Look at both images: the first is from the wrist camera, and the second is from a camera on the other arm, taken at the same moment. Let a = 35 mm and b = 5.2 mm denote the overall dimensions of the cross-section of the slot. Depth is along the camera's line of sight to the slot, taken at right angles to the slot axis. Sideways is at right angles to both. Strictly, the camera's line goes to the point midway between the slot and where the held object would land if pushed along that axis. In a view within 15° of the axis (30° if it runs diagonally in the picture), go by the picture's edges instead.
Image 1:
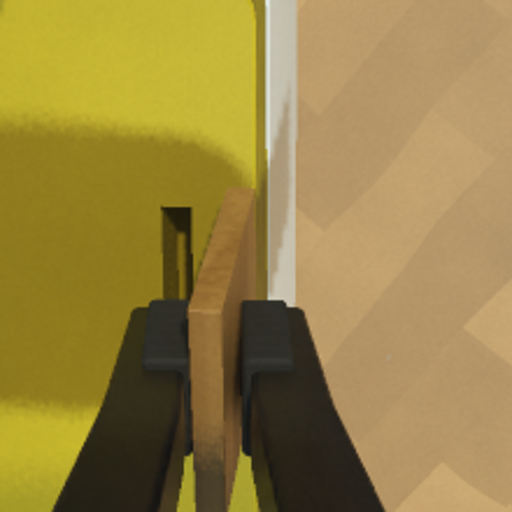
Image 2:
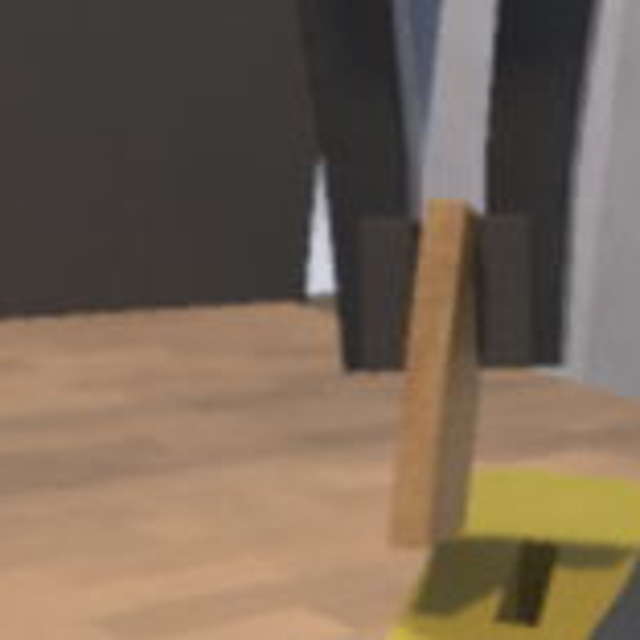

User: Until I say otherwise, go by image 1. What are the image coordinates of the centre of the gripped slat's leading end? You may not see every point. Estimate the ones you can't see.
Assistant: [242, 283]
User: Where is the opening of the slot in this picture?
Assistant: [178, 306]
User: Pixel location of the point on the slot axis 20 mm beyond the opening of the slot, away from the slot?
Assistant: [155, 349]
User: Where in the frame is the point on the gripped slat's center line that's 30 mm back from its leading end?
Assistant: [215, 390]
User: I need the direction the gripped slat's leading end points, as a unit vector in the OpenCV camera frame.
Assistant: [0.20, -0.45, 0.87]
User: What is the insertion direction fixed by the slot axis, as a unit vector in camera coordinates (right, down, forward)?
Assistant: [0.20, -0.26, 0.94]
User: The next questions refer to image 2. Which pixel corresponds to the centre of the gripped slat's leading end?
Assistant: [429, 537]
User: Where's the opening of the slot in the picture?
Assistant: [529, 580]
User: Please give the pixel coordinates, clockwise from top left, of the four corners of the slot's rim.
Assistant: [521, 538], [561, 542], [538, 628], [492, 623]
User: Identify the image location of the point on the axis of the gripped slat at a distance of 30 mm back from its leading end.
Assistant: [458, 277]
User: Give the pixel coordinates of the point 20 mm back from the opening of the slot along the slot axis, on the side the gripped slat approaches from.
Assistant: [543, 415]
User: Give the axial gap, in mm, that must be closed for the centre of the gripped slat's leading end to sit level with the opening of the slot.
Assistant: 5.7 mm
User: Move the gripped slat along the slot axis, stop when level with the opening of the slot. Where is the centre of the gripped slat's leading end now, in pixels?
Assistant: [425, 584]
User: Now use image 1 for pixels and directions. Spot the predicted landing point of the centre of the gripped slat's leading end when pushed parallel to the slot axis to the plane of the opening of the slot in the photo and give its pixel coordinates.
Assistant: [246, 272]
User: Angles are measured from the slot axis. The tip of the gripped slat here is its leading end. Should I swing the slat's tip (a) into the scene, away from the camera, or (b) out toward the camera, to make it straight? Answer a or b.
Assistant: a
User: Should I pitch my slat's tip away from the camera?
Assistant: Yes.
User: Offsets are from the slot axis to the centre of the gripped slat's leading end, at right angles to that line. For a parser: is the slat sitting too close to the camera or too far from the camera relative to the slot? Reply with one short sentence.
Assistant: It is too close to the camera.
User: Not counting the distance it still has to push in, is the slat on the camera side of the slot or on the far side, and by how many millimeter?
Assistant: On the camera side, 10.6 mm.
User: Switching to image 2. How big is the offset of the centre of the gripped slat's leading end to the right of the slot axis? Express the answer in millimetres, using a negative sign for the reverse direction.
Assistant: -12.2
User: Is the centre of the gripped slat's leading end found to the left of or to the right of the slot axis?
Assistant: left
